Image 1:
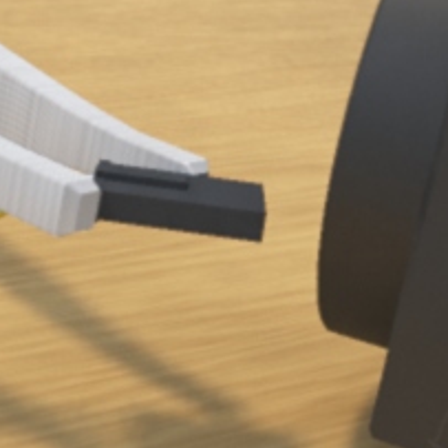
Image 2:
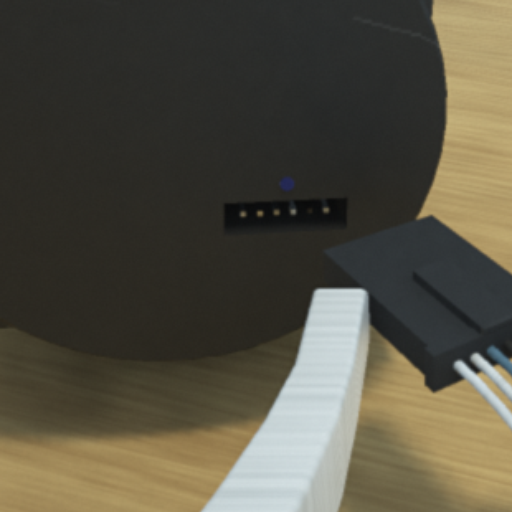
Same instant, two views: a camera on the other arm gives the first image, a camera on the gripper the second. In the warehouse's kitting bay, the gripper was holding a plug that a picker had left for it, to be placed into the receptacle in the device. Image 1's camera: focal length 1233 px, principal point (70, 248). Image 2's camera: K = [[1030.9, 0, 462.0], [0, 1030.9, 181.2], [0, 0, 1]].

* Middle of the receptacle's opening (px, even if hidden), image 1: (352, 216)
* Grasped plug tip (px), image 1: (263, 212)
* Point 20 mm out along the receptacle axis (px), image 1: (241, 186)
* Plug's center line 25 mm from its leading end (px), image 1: (112, 191)
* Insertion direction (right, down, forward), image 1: [0.88, 0.27, -0.38]
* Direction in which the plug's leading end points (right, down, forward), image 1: [0.99, 0.14, -0.08]
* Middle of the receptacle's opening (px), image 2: (286, 216)
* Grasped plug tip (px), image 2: (378, 246)
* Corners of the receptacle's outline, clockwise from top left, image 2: (223, 203), (347, 197), (346, 229), (224, 235)
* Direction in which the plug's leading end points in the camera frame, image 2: [-0.58, -0.39, 0.71]
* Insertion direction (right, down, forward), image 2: [-0.28, -0.42, 0.86]
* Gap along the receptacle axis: 12.2 mm
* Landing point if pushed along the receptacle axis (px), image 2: (361, 208)
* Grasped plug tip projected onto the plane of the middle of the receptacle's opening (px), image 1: (334, 232)
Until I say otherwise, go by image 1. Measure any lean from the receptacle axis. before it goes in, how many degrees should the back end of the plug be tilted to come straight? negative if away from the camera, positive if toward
-18°
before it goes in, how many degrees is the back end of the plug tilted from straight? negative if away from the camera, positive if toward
+18°
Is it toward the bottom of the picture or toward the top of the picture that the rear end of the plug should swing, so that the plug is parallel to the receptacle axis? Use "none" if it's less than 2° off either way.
Up
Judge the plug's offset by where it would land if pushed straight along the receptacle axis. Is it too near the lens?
Yes
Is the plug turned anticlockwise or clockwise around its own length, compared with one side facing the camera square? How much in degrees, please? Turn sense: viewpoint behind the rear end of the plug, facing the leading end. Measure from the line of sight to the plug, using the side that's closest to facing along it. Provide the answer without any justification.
Clockwise, 16°
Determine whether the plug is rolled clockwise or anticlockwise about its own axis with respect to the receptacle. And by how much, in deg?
Anticlockwise, 5°
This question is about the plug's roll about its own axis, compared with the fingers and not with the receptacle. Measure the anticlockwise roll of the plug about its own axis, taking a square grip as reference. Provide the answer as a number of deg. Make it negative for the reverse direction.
-2
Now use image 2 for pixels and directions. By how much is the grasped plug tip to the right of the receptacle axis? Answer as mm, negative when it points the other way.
11.0
